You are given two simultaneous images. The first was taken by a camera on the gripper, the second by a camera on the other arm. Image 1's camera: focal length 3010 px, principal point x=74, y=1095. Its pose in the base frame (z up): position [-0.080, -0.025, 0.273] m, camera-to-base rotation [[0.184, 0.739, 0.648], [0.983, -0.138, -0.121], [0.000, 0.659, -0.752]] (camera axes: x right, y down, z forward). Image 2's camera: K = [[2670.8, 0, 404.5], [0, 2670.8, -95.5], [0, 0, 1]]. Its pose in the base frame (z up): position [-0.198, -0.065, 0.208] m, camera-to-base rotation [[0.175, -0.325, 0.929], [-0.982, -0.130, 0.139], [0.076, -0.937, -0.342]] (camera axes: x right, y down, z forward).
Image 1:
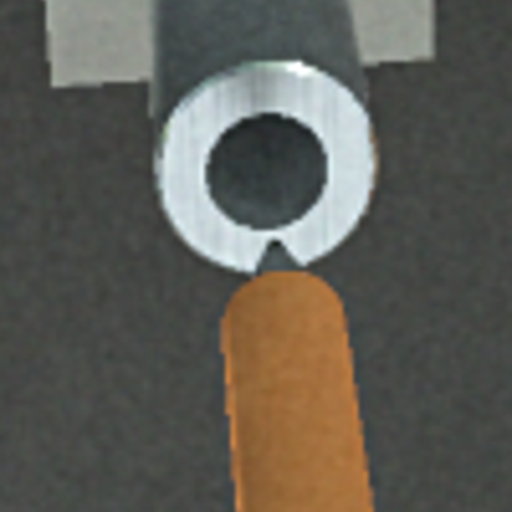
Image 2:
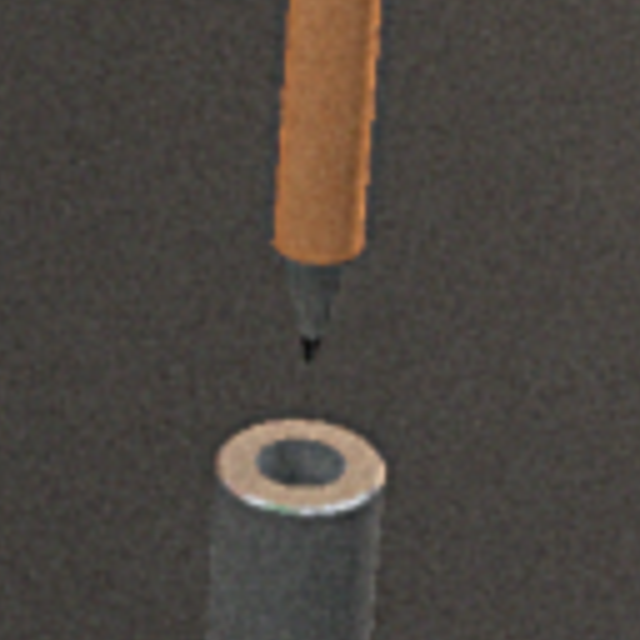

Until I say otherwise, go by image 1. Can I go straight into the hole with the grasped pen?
Yes. It's lined up and straight, so guide it straight in.
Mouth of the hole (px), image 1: x=266, y=172
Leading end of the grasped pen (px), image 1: x=274, y=242
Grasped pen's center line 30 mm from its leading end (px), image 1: x=300, y=473
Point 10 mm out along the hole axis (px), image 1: x=274, y=237
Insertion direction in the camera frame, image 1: [0.00, -0.66, 0.75]
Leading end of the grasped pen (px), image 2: x=309, y=361
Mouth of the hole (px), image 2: x=300, y=462
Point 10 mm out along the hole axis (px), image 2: x=307, y=366
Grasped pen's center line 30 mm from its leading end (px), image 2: x=331, y=53
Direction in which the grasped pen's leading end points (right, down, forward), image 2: [-0.08, 0.94, 0.34]
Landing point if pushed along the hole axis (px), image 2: x=301, y=461
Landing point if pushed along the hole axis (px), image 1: x=266, y=175
